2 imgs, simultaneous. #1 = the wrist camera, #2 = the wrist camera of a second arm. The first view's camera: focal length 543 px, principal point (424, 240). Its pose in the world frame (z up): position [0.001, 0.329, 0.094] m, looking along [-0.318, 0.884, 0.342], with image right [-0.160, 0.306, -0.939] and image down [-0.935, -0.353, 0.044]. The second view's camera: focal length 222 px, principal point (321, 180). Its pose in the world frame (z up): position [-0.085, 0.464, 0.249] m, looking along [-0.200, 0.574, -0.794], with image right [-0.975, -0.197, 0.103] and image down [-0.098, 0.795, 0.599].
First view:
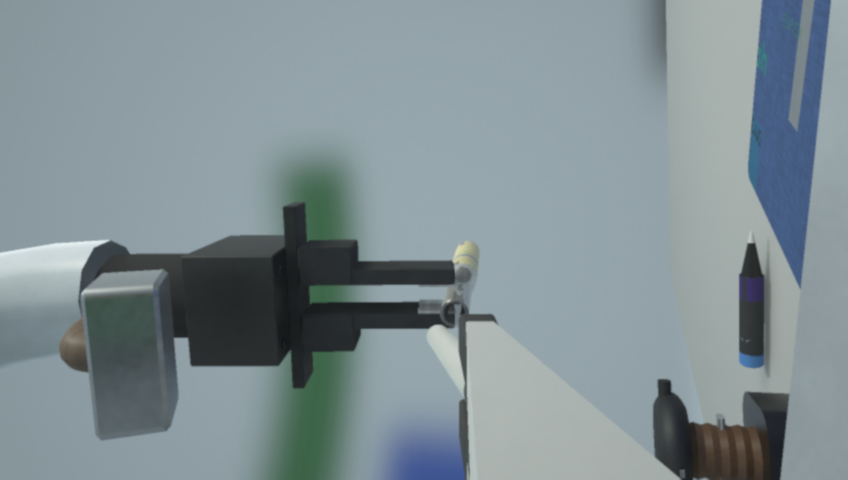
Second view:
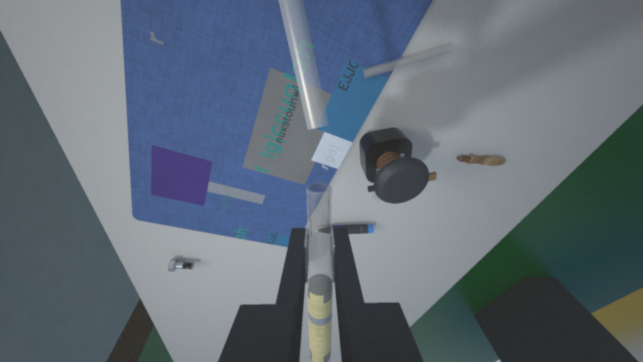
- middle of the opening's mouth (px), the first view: (454, 313)
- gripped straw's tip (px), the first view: (438, 336)
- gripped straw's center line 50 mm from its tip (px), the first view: (457, 359)
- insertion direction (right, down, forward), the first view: [0.12, -0.17, 0.98]
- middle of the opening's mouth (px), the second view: (319, 187)
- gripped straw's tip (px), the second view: (318, 127)
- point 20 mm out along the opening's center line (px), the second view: (318, 147)
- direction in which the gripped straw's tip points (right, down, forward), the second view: [0.21, 0.95, 0.21]
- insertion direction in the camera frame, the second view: [0.00, 0.91, 0.42]
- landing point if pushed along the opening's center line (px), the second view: (318, 191)
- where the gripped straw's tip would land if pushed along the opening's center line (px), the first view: (444, 313)

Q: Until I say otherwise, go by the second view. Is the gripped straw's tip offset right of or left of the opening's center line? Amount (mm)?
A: left, 0.2 mm

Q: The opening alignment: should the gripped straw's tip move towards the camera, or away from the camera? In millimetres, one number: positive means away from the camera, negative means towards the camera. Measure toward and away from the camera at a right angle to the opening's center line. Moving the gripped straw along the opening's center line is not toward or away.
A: 4.2

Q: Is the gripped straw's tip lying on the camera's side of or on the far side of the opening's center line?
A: camera's side

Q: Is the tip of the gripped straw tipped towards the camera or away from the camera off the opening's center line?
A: towards

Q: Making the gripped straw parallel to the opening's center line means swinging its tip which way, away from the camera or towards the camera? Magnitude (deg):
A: away, 12°

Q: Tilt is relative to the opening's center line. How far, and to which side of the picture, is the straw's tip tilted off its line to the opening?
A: 12° to the right

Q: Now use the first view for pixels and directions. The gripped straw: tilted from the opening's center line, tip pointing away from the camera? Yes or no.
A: yes

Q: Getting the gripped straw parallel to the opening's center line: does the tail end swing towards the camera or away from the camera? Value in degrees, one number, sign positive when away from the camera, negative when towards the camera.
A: 15

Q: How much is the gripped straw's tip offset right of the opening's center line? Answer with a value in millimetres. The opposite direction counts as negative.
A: -4.1

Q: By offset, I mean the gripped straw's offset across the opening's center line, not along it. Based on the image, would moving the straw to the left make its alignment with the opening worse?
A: Yes
